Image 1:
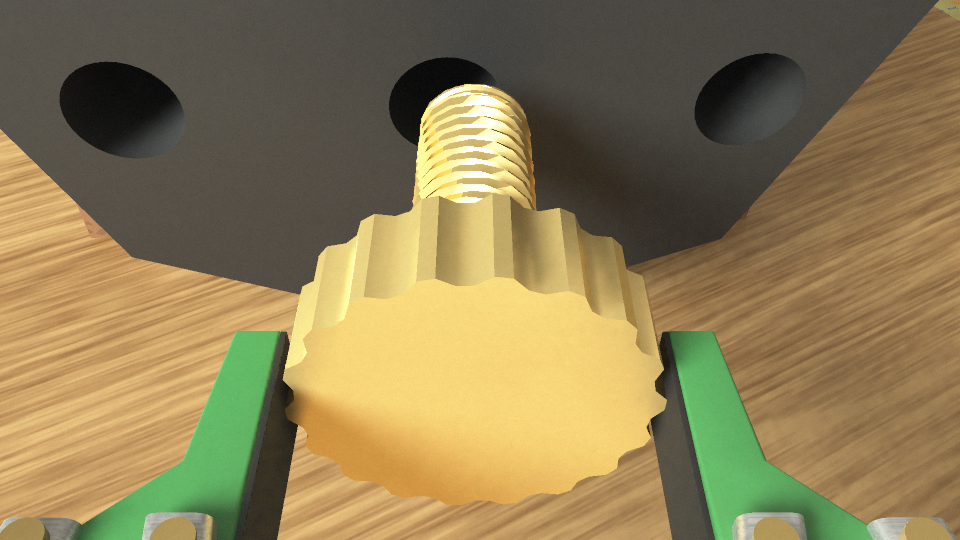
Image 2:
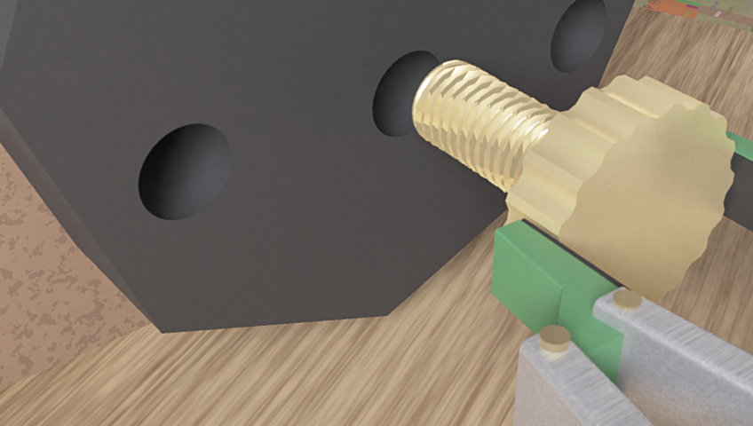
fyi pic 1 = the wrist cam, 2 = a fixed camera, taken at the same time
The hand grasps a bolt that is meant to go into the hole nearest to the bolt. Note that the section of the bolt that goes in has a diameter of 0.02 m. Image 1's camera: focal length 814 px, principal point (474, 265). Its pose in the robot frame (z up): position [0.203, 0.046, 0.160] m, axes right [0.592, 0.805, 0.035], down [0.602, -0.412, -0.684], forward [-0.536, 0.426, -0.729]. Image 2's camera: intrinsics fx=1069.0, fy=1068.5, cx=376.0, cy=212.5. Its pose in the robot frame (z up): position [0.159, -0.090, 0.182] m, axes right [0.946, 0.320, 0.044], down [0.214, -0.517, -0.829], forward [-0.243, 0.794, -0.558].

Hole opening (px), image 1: (446, 106)
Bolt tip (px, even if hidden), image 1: (474, 128)
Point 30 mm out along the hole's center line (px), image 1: (456, 218)
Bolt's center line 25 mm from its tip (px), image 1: (474, 221)
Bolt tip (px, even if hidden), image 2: (445, 99)
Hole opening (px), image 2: (408, 94)
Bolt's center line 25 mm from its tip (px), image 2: (519, 144)
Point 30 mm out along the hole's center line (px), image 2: (502, 149)
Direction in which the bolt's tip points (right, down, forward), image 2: [-0.57, -0.45, 0.69]
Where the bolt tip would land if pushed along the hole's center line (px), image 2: (423, 87)
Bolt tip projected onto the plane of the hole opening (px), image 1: (471, 104)
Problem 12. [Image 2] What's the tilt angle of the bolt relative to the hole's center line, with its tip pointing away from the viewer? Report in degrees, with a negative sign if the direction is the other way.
5
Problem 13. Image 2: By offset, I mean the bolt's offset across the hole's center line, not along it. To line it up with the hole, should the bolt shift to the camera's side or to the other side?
the camera's side
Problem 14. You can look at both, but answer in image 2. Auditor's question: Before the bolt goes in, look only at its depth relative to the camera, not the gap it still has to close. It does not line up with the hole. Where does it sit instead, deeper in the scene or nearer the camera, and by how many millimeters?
Deeper in the scene, 4 mm
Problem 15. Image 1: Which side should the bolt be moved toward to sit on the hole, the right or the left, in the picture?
left
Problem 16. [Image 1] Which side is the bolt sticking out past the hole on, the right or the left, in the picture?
right
